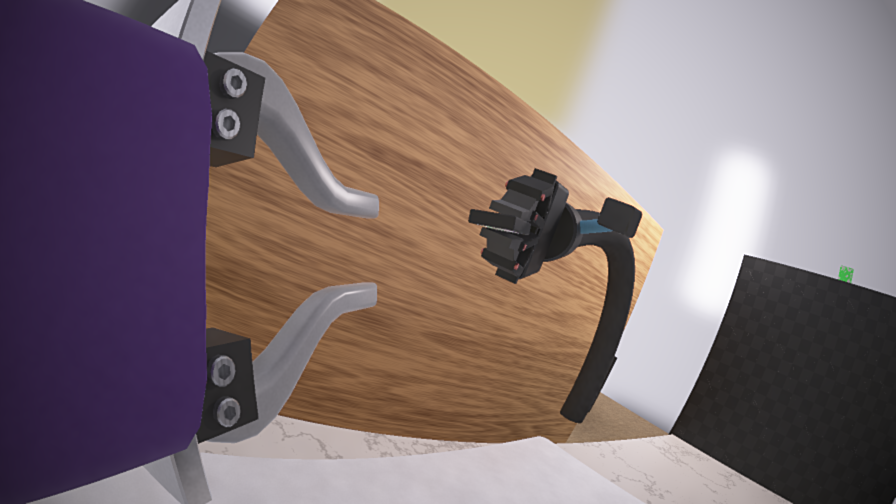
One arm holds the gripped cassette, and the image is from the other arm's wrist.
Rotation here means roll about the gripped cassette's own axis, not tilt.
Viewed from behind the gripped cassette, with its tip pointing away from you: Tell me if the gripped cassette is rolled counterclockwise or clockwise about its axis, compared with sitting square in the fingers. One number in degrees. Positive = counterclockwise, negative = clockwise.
-12

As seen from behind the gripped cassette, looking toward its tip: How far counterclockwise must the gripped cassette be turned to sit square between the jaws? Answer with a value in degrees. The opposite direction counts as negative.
12
